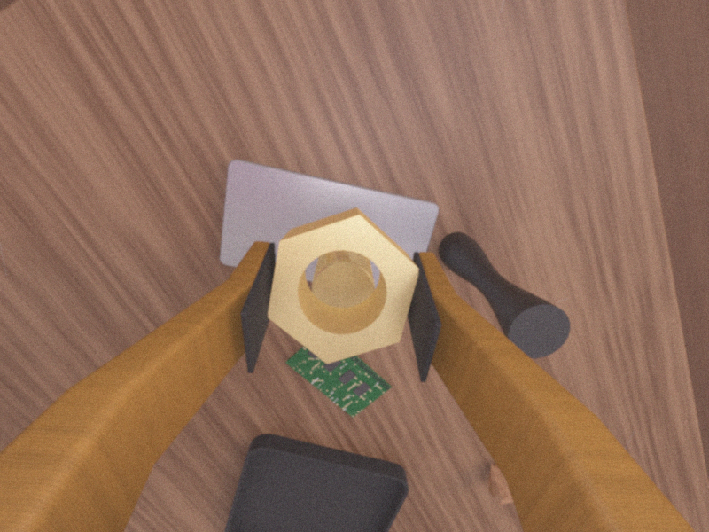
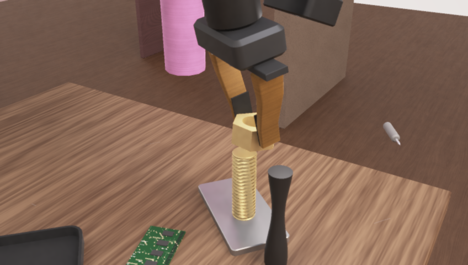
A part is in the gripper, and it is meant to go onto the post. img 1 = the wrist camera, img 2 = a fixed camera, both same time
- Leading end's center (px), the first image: (342, 273)
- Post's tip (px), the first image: (343, 291)
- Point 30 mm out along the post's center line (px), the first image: (342, 334)
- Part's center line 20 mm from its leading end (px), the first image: (342, 293)
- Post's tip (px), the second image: (244, 151)
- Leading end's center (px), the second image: (253, 141)
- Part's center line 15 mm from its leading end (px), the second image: (255, 126)
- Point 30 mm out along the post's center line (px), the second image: (244, 123)
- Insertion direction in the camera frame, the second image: [0.00, 0.89, 0.46]
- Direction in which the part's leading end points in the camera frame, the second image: [-0.07, 0.90, 0.43]
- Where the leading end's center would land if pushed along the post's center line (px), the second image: (253, 148)
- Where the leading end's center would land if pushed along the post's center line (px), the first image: (342, 264)

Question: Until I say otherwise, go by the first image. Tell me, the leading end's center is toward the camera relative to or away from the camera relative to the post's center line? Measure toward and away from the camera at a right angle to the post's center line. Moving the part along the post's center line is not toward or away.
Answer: Toward

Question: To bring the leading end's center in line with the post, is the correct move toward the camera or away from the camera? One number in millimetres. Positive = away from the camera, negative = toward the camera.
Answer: 10

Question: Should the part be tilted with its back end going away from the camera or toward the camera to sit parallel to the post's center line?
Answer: Away

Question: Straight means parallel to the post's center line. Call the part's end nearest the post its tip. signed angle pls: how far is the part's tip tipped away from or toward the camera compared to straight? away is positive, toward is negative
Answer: +4.5°
